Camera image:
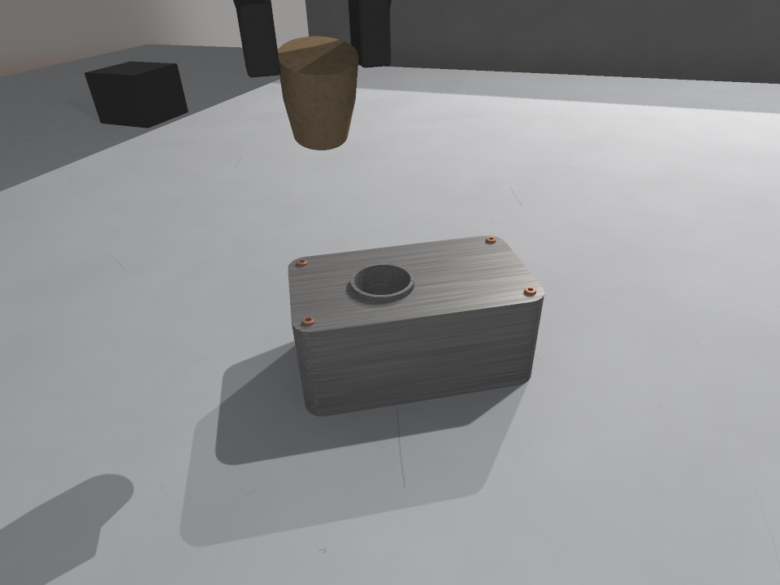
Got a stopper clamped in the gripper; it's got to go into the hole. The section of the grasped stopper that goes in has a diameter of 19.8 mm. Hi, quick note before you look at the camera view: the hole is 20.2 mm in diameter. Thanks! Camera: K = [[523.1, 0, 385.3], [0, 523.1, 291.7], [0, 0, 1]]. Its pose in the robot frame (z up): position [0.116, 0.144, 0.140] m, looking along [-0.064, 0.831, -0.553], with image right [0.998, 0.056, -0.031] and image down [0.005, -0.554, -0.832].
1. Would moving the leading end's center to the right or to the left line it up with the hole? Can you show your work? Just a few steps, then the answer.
Leading end at (320, 134), hole at (382, 279)
Gap along the axis ≈ 53.8 mm
Pushed straight in, it lands at (336, 288)
Its miss has a component of 46.6 px to the left
Scale that way ≈ 2.84 px/mm
Offset = 46.6 / 2.84 = 16.4 mm
So: Right
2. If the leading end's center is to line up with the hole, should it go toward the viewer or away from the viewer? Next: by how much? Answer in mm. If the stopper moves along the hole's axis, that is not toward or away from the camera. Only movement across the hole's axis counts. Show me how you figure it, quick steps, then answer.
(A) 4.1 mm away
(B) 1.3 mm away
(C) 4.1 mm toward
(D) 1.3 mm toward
Leading end at (320, 134), hole at (382, 279)
Gap along the axis ≈ 53.8 mm
Pushed straight in, it lands at (336, 288)
Its miss has a component of 6.2 px toward the viewer
Scale that way ≈ 1.52 px/mm
Offset = 6.2 / 1.52 = 4.1 mm
So: A
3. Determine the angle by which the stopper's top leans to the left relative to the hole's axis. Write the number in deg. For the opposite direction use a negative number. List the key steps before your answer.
Leading end at (320, 134)
20 mm back along its center line: (318, 68)
If it were straight, that would be at (313, 60)
The difference has a component of 5.3 px to the right
At about 3.76 px/mm, that's 5.3 / 3.76 = 1.4 mm
Its top leans asin(1.4 / 20) = 4° that way, so its leading end points to the left
So: -4
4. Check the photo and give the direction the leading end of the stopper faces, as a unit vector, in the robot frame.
[-0.11, 0.28, -0.96]
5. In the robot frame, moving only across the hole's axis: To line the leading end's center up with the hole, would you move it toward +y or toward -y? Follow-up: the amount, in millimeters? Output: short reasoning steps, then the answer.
Move to the right ≈ 16.4 mm, along [0.99, 0.13, 0.00]
Move away from the viewer ≈ 4.1 mm, along [-0.13, 0.99, 0.00]
y: 16.4 × 0.13 + 4.1 × 0.99 = 6.2 mm
So: 6.2 mm +y
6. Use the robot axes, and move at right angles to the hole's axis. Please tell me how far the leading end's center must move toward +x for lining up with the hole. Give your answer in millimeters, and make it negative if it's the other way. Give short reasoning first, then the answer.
Move to the right ≈ 16.4 mm, along [0.99, 0.13, 0.00]
Move away from the viewer ≈ 4.1 mm, along [-0.13, 0.99, 0.00]
x: 16.4 × 0.99 + 4.1 × -0.13 = 15.7 mm
So: 15.7
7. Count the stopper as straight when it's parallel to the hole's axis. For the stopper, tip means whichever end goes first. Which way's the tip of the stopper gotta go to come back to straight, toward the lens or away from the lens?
Toward
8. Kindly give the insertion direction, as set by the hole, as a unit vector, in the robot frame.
[0.00, 0.00, -1.00]
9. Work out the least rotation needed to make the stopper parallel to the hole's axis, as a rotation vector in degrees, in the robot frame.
[-16, -6, 0]
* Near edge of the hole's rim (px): (384, 294)
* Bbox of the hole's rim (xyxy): [354, 264, 410, 294]
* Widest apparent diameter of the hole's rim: 56 px
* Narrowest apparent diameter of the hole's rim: 30 px
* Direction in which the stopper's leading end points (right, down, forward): [-0.06, 0.64, 0.76]
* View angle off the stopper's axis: 57°
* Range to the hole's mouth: 18.7 cm
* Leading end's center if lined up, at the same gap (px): (376, 127)
